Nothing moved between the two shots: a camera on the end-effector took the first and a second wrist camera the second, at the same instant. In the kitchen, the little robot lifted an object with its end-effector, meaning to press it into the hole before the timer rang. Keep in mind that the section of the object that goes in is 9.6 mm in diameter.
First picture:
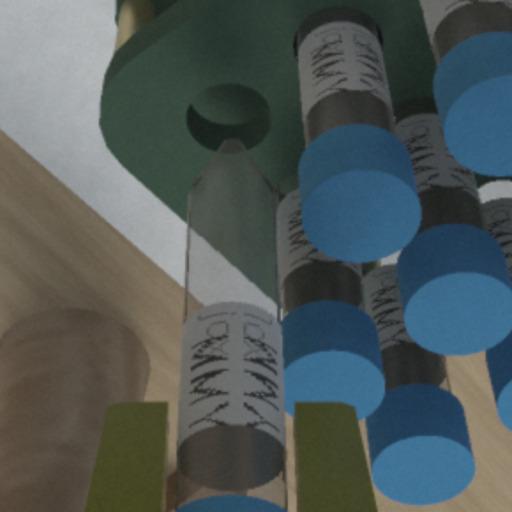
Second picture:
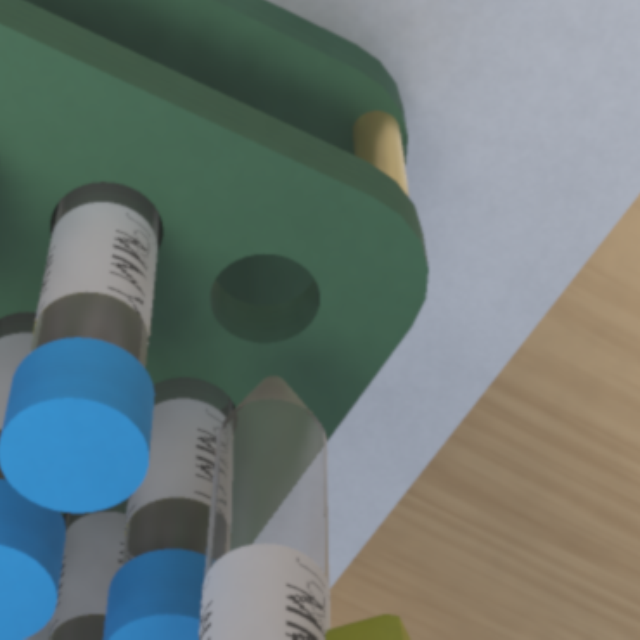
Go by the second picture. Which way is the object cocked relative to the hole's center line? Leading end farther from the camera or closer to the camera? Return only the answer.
Farther

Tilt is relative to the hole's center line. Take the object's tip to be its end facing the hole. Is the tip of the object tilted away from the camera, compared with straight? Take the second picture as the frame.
Yes

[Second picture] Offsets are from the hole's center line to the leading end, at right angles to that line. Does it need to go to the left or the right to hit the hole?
left

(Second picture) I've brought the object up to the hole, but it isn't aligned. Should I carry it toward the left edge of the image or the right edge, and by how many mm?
The left edge, 0.7 mm

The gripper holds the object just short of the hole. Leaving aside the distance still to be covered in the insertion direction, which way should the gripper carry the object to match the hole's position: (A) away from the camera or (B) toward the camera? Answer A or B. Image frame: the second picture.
B

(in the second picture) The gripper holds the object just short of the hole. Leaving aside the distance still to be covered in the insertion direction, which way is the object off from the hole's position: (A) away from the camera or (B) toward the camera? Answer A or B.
A

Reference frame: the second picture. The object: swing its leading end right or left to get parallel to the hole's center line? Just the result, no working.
Left
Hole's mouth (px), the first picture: [229, 119]
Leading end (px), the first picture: [232, 146]
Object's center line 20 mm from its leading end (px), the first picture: [231, 280]
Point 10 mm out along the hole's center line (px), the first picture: [229, 170]
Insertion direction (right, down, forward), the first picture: [0.00, -0.50, 0.86]
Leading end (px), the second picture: [273, 386]
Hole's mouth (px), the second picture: [265, 299]
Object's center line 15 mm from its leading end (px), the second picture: [269, 492]
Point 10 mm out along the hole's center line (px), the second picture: [265, 366]
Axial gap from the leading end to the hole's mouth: 9.3 mm
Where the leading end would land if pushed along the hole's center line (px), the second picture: [272, 324]
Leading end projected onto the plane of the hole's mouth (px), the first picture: [232, 98]

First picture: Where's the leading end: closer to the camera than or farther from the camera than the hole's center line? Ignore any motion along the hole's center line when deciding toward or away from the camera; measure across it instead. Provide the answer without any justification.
Closer
